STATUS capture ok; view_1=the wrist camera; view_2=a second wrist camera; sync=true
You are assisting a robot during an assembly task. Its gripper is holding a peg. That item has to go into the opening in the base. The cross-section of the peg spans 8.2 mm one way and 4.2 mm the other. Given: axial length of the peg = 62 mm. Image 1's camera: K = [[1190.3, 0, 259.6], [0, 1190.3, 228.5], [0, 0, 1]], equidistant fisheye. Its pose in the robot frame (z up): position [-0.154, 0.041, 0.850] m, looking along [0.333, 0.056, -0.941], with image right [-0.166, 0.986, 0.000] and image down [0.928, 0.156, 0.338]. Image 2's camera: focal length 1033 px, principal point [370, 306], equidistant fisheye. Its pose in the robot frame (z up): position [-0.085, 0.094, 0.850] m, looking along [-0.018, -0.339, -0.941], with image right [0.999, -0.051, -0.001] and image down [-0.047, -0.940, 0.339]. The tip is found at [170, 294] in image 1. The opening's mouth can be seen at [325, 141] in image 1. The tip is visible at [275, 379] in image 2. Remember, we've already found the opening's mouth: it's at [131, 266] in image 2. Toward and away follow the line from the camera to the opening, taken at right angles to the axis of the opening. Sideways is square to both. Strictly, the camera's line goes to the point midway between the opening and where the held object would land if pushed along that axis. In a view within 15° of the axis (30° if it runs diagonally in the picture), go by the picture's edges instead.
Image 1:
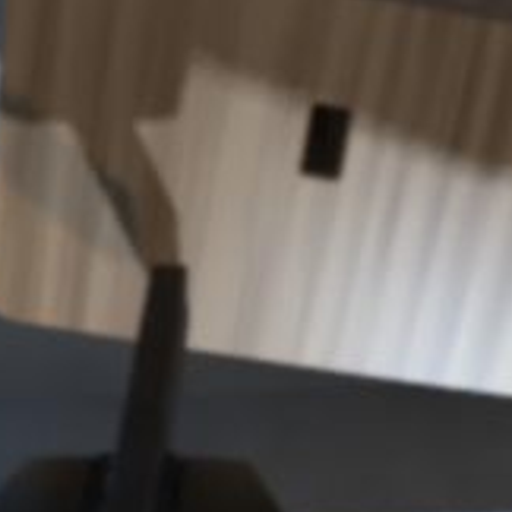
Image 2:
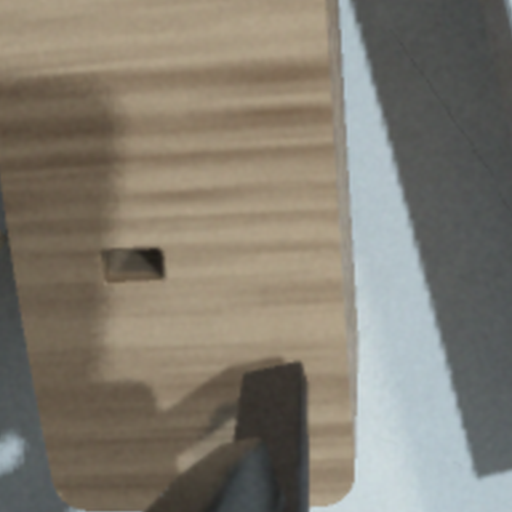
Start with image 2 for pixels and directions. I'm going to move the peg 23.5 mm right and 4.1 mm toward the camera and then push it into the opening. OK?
Not yet. That move goes the wrong way. Swing the peg's rear end 3 deg left, pivoting on its tip. Turn it 10 deg clockwise, as seen from its rear end. Shift the peg 23.5 mm left and 4.1 mm toward the camera. Then guide it straight in.
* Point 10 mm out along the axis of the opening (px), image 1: [330, 166]
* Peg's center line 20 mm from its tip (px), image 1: [155, 385]
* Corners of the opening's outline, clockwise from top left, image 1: [312, 102], [351, 108], [337, 179], [299, 173]
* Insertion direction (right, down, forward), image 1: [0.00, -0.34, 0.94]
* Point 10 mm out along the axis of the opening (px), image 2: [114, 290]
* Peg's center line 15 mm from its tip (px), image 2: [272, 430]
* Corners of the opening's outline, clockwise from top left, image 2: [99, 252], [160, 248], [164, 280], [104, 284]
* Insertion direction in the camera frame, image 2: [0.00, -0.34, 0.94]
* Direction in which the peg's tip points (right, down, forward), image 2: [-0.06, -0.33, 0.94]
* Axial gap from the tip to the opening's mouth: 6.3 mm
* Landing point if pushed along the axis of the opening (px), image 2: [279, 361]
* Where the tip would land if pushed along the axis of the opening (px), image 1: [174, 273]
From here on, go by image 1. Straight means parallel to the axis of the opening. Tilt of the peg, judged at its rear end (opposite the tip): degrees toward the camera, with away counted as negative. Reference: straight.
-3°
